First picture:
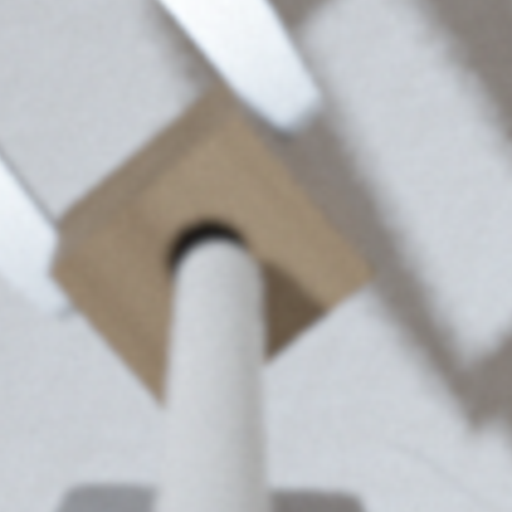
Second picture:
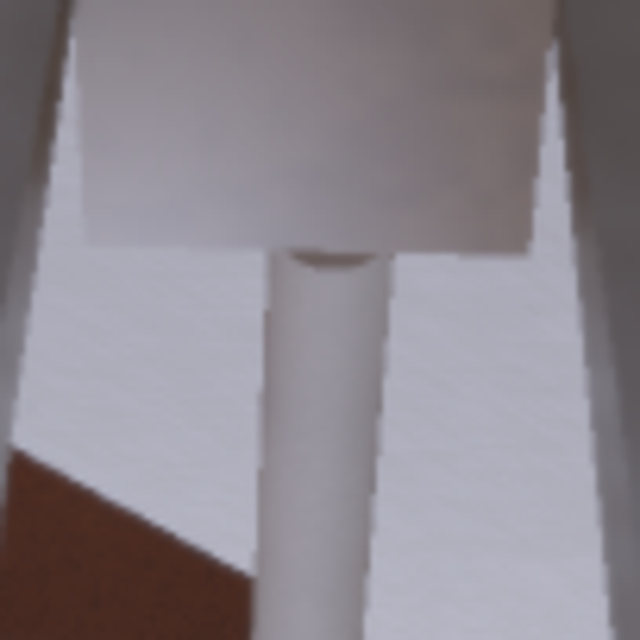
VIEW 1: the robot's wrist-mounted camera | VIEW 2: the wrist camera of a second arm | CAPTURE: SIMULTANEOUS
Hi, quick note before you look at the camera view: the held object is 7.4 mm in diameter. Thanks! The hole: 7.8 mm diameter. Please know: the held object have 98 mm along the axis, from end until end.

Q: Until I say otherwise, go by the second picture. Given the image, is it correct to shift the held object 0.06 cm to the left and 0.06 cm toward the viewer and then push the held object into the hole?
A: Yes. It's already straight, so go ahead.
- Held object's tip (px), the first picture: [219, 283]
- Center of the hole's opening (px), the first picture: [209, 260]
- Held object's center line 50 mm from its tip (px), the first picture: [214, 448]
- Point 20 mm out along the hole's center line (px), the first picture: [211, 311]
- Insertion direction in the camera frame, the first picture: [-0.01, -0.16, 0.99]
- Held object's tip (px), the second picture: [332, 217]
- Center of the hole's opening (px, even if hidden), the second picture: [325, 120]
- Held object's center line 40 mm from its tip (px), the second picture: [309, 603]
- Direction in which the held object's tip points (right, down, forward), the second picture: [0.04, -0.77, -0.64]
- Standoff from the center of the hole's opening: 0.93 cm
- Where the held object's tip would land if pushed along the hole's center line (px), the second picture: [336, 113]
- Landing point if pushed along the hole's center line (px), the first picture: [218, 261]
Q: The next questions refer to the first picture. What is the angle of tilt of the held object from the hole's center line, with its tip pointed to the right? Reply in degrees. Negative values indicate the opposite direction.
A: 1
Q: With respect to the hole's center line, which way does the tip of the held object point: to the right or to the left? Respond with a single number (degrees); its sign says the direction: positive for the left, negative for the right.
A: -1
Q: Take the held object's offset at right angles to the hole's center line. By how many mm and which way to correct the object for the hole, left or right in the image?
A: 0.8 mm left
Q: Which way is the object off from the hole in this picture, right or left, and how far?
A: Right, 0.8 mm
